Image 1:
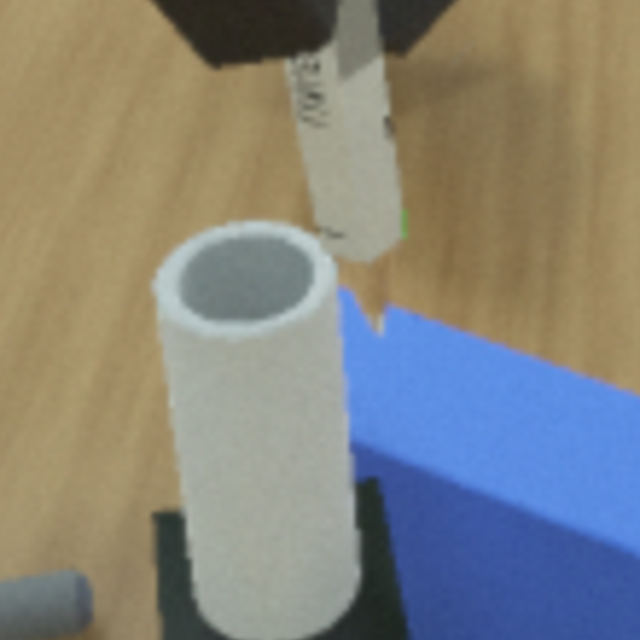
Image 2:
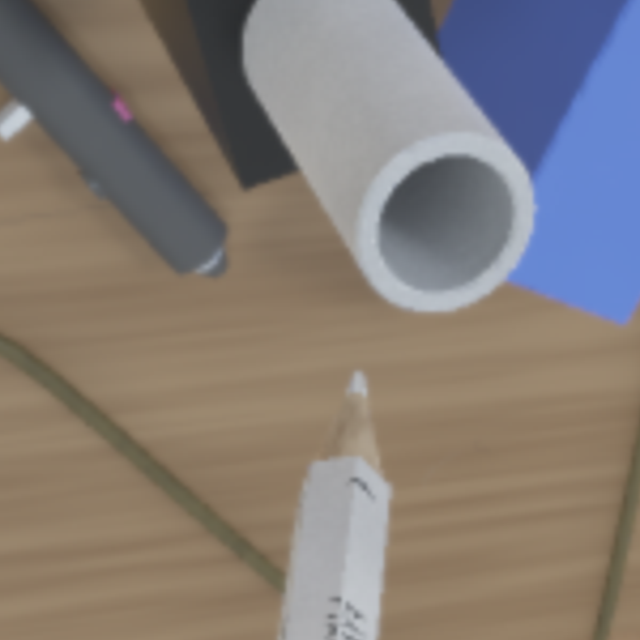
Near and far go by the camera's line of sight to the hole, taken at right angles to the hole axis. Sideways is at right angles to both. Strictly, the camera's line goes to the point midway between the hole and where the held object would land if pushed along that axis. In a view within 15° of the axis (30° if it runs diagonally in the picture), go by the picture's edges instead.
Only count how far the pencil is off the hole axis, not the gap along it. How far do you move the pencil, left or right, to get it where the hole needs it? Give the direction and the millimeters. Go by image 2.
14.3 mm right
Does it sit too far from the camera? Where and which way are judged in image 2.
Yes.
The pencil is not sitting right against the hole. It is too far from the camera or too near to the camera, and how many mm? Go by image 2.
Too far from the camera, by 7.6 mm.
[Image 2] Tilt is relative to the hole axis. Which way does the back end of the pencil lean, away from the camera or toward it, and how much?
Toward the camera, 11 degrees.
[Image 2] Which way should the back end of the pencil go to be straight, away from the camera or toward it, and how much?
Away from the camera, 11 degrees.
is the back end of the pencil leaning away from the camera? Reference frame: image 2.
no
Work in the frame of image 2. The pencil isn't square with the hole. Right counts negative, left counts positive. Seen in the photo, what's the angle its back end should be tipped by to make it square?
-18°
